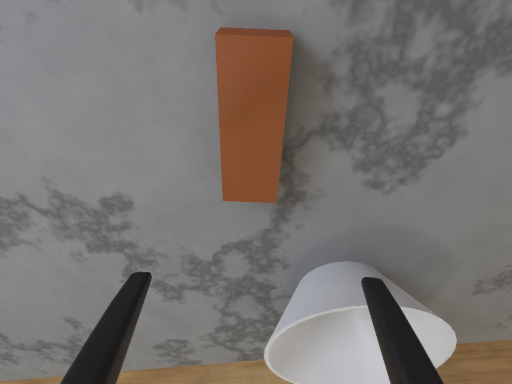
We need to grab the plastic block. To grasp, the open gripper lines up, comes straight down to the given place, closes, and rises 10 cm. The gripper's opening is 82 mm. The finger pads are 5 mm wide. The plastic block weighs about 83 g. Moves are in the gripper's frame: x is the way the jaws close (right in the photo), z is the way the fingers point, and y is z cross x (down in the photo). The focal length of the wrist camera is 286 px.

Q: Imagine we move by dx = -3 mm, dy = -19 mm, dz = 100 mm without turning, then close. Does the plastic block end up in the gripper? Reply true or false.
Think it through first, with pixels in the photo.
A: Open fingertips: (189, 122) and (320, 125)
Their height above the table: 11 mm
Way in: clear.
The fingers overlap it by 12 mm from their tips.
Width at the pads: 37 mm
Once gripped, the pads press on it head-on.
Weight: about 83 g
Center of mass: (252, 126), 1 mm horizontally from the middle of where it's gripped
The pads can hold that.
Answer: true

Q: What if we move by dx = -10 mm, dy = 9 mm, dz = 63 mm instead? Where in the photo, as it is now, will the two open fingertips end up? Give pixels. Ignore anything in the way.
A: (171, 193) and (311, 196)

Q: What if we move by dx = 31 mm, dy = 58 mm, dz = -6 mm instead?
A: (233, 359) and (398, 364)

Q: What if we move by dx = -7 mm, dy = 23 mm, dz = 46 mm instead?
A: (173, 232) and (318, 235)
